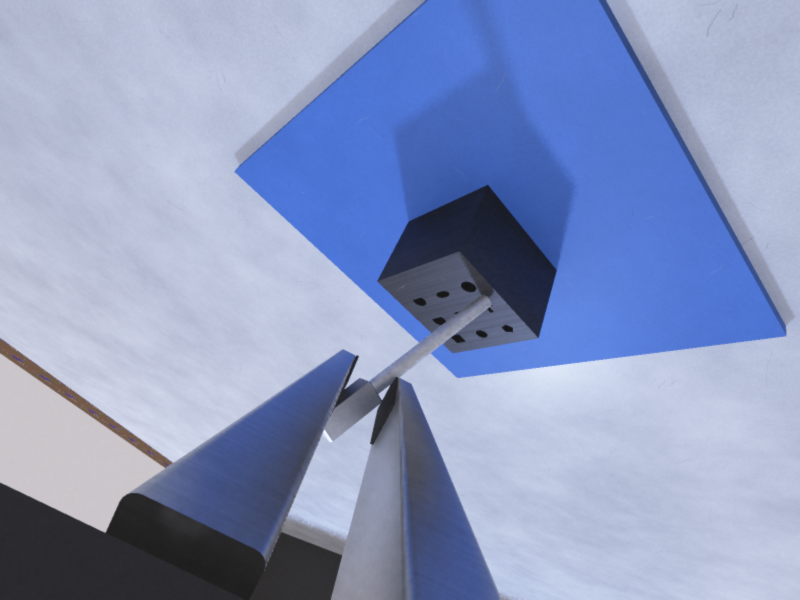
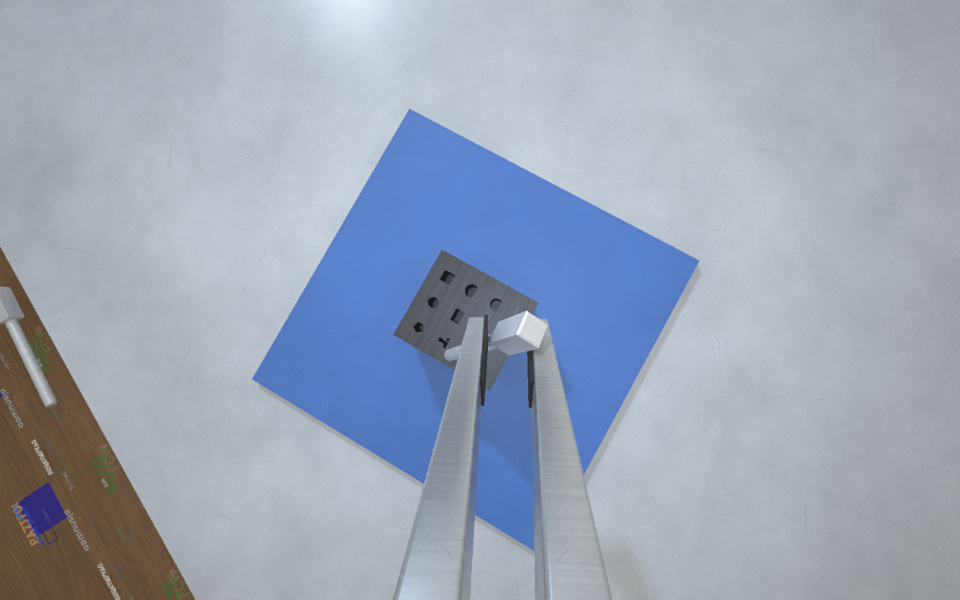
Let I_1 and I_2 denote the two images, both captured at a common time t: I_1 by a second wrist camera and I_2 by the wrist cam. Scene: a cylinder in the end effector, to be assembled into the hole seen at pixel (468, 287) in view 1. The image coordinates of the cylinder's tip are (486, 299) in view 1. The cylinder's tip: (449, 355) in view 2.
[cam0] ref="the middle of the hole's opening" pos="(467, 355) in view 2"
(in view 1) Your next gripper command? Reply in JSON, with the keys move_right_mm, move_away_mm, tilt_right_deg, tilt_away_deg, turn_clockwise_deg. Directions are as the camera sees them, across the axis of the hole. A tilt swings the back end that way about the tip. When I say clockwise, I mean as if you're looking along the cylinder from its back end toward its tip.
{"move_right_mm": -7.4, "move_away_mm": -1.6, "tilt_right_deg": 28, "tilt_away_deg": -4, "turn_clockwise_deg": 0}
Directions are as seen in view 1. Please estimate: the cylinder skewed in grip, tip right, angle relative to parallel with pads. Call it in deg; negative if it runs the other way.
26
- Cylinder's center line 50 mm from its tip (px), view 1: (374, 386)
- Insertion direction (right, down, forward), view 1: [0.36, -0.75, 0.55]
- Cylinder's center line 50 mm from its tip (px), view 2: (501, 339)
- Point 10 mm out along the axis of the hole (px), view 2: (465, 356)
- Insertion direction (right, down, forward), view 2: [0.06, 0.08, 1.00]
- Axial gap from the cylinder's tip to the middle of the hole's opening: 1.4 mm
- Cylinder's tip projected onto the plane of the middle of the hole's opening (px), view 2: (449, 355)
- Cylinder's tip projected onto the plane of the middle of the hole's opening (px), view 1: (487, 296)
